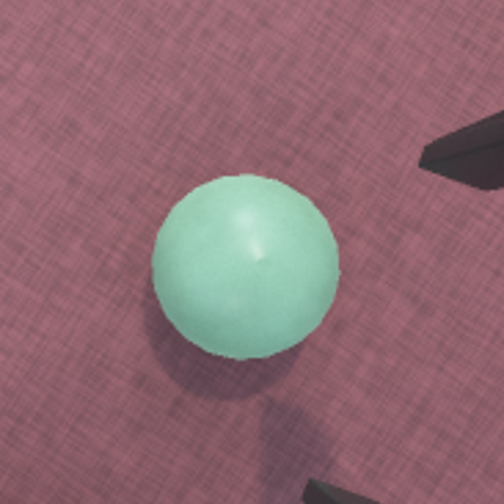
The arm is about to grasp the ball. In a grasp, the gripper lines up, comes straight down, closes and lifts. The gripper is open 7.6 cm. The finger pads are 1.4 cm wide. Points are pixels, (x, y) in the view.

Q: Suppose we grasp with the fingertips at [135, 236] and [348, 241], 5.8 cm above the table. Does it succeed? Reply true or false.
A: false
